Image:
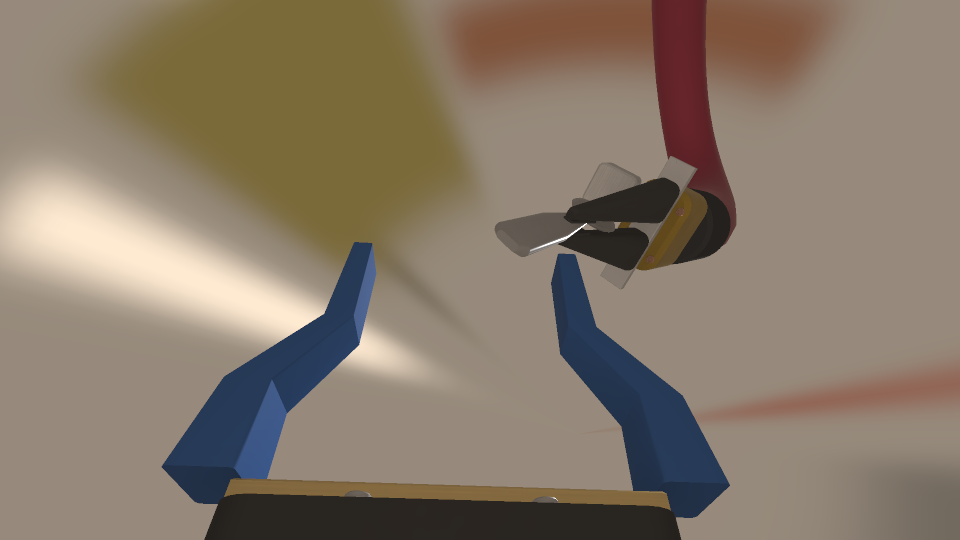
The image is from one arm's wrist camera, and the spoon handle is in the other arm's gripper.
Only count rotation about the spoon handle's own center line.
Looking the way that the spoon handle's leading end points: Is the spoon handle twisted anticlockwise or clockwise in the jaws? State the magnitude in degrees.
anticlockwise, 11.7°
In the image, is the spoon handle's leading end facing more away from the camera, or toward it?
toward
